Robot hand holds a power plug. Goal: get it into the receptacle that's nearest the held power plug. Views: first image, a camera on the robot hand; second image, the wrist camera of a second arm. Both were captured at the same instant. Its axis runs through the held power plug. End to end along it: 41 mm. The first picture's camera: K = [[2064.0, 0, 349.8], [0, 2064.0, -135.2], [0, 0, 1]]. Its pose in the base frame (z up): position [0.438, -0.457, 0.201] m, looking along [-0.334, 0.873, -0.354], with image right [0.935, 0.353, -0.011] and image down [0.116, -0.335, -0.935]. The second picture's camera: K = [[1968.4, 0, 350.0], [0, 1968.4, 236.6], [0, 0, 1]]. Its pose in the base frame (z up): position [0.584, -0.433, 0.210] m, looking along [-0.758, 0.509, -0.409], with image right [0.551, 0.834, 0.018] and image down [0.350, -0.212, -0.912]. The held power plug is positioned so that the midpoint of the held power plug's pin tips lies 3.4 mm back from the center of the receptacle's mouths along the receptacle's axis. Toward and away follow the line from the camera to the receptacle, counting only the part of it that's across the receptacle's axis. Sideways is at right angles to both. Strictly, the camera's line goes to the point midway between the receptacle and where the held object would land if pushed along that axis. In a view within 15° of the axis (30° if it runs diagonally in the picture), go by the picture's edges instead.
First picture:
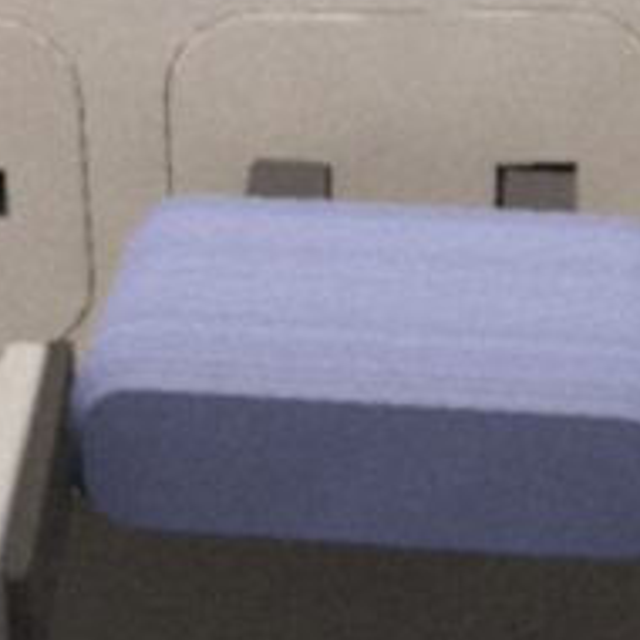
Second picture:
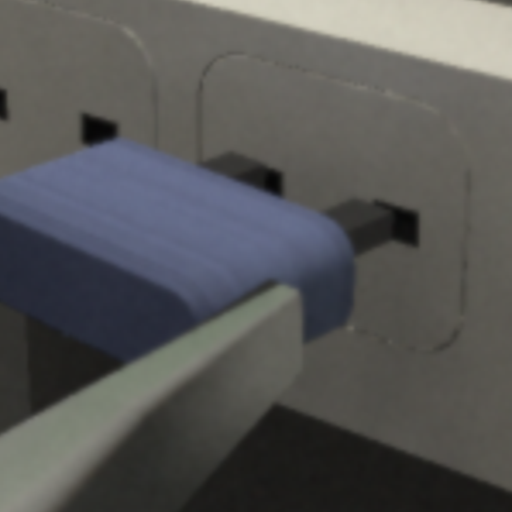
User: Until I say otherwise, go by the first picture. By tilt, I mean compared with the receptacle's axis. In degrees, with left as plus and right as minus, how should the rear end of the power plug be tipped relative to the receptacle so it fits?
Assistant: -6°
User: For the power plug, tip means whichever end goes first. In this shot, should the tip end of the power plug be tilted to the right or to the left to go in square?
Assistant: It should be tilted to the left.
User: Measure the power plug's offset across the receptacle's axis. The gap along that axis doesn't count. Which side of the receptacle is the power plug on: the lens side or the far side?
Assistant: the lens side
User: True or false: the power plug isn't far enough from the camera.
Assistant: True
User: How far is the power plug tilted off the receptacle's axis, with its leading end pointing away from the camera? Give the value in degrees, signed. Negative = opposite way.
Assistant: 1
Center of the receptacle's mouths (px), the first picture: (412, 188)
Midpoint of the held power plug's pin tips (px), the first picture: (415, 183)
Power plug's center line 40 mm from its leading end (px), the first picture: (375, 466)
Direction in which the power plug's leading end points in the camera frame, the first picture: [0.10, -0.35, 0.93]
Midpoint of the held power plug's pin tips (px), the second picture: (311, 193)
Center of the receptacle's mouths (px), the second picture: (326, 202)
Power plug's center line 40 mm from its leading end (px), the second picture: (77, 289)
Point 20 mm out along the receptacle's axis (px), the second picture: (230, 252)
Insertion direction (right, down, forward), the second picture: [0.59, -0.32, 0.74]
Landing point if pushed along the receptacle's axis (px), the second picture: (327, 185)
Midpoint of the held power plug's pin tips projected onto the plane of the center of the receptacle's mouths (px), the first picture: (413, 164)
